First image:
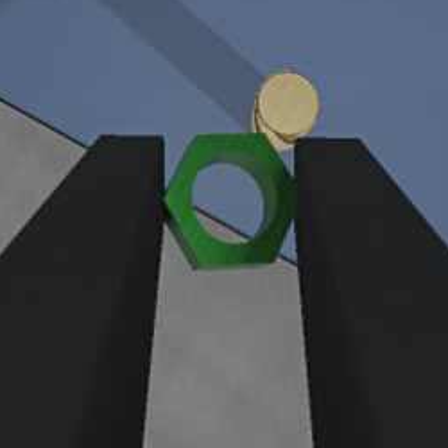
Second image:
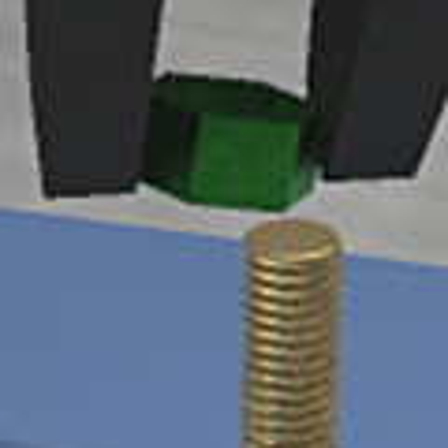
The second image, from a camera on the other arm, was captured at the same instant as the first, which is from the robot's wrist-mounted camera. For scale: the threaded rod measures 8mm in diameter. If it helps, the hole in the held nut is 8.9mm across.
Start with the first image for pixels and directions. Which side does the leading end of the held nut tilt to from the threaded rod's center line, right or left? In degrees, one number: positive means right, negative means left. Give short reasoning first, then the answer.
Leading end at x=223, y=205
10 mm back along its center line: x=240, y=192
If it were straight, that would be at x=223, y=204
The difference has a component of 17.4 px right
At about 9.95 px/mm, that's 17.4 / 9.95 = 1.7 mm
Its back end leans asin(1.7 / 10) = 10° that way, so its leading end points left
So: -10
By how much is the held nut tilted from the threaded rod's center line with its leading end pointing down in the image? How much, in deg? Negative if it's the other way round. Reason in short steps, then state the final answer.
Leading end at x=223, y=205
10 mm back along its center line: x=240, y=192
If it were straight, that would be at x=223, y=204
The difference has a component of 12.0 px up in the image
At about 10.63 px/mm, that's 12.0 / 10.63 = 1.1 mm
Its back end leans asin(1.1 / 10) = 6° that way, so its leading end points down in the image
So: 6
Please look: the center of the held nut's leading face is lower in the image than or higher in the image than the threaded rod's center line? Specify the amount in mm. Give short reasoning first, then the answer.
Leading end at x=223, y=205, threaded rod at x=288, y=103
Gap along the axis ≈ 9.8 mm
Pushed straight on, it lands at x=224, y=206
Its miss has a component of 103.7 px down in the image
Scale that way ≈ 8.76 px/mm
Offset = 103.7 / 8.76 = 11.8 mm
So: 11.8 mm lower
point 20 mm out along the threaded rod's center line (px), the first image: x=298, y=82
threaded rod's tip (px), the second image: x=292, y=236
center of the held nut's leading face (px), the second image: x=217, y=186
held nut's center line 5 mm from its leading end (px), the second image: x=228, y=121
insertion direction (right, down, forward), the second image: [0.02, 0.88, 0.47]
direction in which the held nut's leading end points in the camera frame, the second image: [-0.14, 0.93, 0.35]
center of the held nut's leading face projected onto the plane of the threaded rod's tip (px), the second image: x=217, y=305
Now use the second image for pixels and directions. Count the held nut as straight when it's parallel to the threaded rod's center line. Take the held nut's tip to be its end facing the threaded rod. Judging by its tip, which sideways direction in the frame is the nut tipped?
Left
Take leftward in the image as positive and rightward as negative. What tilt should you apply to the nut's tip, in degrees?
-9°
